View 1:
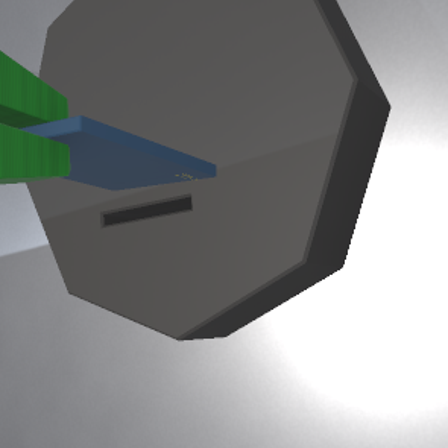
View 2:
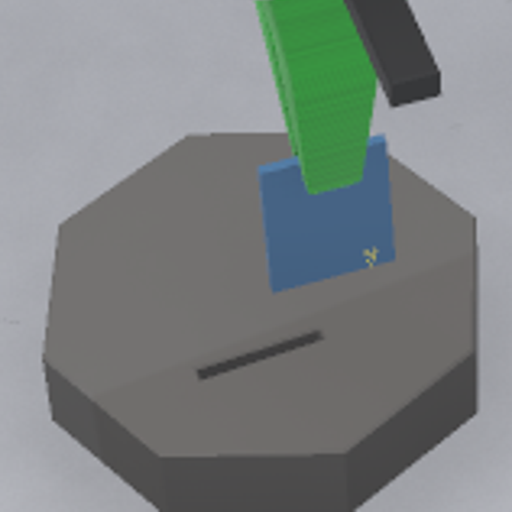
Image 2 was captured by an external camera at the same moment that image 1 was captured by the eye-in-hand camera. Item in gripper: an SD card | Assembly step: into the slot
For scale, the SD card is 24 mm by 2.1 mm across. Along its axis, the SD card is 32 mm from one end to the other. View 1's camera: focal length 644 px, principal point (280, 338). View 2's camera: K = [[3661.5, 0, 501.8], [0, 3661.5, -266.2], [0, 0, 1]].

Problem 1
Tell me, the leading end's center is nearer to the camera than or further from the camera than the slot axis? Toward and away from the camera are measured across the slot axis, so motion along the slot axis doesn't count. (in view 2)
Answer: further
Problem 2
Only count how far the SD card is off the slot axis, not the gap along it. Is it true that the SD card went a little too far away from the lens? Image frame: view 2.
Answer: Yes
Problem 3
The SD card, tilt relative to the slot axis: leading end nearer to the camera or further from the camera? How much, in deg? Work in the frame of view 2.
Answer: nearer, 1°
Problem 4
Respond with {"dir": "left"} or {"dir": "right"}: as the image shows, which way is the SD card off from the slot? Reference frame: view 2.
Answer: {"dir": "right"}
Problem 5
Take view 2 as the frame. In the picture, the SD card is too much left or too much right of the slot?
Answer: Too much right
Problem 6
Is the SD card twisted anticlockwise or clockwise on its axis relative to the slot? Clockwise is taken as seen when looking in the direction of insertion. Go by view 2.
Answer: clockwise
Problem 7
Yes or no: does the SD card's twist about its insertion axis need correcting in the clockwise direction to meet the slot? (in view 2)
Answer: No
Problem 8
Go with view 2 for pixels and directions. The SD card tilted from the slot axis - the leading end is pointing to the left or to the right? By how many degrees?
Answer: 0°
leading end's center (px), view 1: (163, 178)
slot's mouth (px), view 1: (144, 211)
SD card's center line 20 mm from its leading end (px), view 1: (82, 154)
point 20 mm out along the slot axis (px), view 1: (73, 197)
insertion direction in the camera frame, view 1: [0.48, -0.04, 0.88]
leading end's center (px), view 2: (332, 273)
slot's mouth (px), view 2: (260, 353)
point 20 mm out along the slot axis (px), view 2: (252, 281)
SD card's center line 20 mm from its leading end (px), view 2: (326, 199)
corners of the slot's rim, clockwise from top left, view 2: (196, 368), (318, 328), (323, 337), (200, 378)
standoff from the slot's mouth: 13 mm
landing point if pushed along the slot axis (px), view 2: (336, 319)
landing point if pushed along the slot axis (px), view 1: (204, 189)
